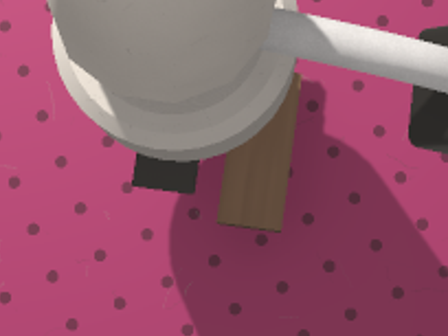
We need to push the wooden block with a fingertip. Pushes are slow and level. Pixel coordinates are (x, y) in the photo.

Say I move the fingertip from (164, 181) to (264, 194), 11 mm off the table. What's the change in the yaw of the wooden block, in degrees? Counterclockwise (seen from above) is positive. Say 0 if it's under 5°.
33

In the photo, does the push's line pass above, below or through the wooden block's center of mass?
Below it

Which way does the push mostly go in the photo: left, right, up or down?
right
